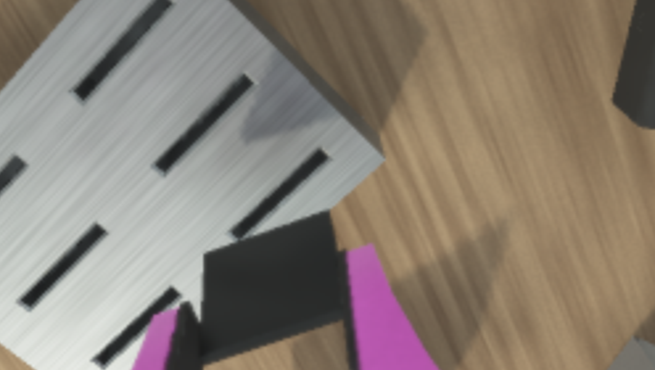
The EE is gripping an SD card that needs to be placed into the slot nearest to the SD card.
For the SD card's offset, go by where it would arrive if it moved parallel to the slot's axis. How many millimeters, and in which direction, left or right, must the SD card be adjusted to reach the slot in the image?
1.7 mm, right

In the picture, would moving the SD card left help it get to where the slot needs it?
No

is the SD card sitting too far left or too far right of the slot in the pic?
too far left

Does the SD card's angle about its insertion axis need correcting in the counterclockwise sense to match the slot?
Yes.

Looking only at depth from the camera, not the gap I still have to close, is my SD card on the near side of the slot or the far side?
It's on the far side.

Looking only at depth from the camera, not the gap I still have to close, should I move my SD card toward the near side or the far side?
Toward the near side.

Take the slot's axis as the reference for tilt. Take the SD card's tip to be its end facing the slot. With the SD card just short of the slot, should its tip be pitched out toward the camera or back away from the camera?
Back away from the camera

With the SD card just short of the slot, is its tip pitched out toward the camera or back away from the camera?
Out toward the camera

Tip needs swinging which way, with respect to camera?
Away from the camera.

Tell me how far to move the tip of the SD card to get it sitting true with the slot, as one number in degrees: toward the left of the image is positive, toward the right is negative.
-4°
